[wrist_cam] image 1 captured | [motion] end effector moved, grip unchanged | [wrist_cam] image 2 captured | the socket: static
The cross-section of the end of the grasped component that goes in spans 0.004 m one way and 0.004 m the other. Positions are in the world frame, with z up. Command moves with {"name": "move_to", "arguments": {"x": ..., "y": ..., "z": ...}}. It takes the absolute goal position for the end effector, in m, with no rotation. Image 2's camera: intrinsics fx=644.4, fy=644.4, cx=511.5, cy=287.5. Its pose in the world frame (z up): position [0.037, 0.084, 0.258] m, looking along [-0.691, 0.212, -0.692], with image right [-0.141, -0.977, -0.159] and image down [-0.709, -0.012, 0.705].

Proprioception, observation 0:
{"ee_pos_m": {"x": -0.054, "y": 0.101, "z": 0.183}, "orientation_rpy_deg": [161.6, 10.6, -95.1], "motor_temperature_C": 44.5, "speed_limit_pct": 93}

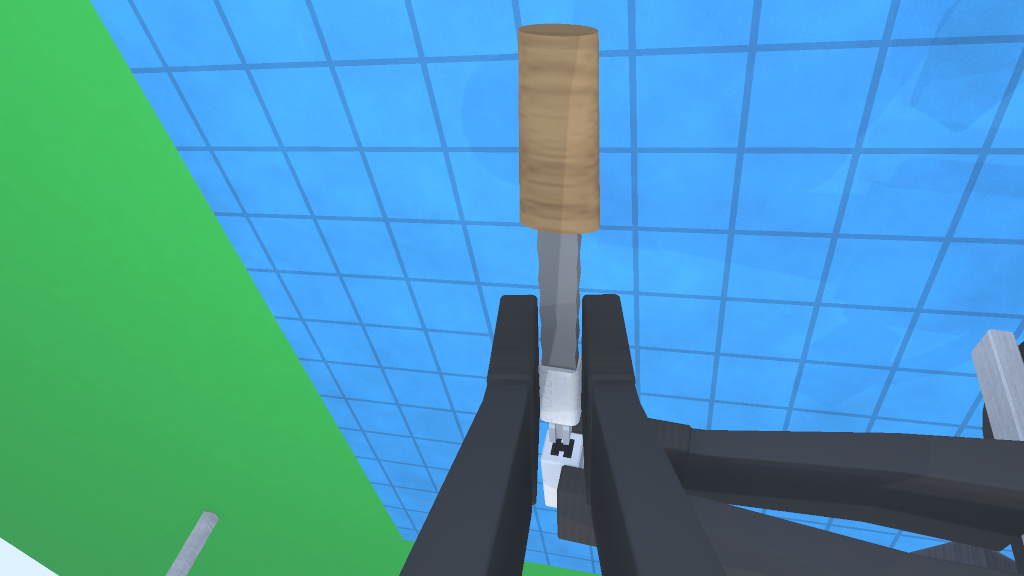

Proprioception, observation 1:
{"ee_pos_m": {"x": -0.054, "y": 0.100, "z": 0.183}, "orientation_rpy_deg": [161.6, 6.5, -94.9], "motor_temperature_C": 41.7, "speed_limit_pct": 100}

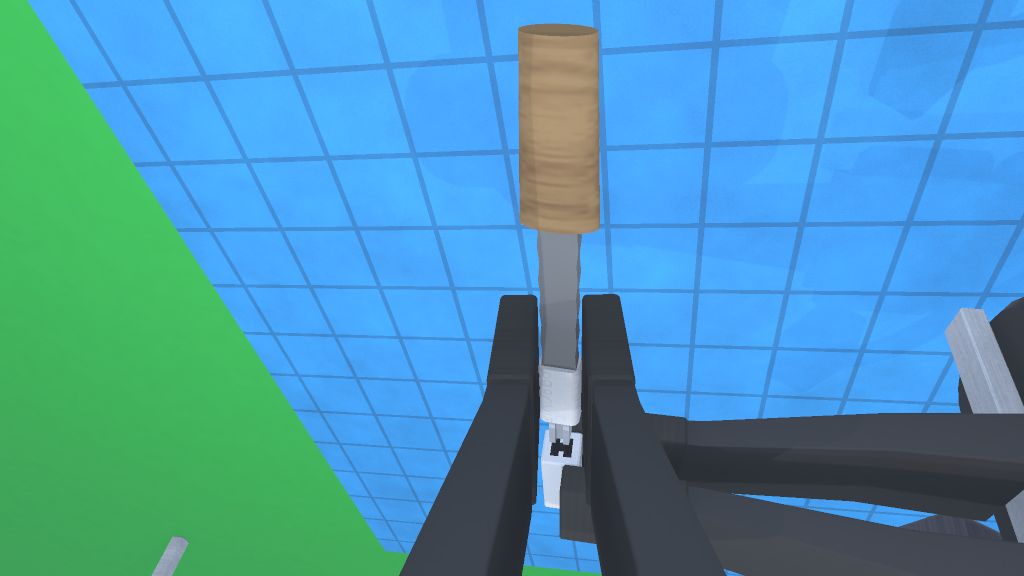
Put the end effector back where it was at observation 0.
{"name": "move_to", "arguments": {"x": -0.054, "y": 0.101, "z": 0.183}}
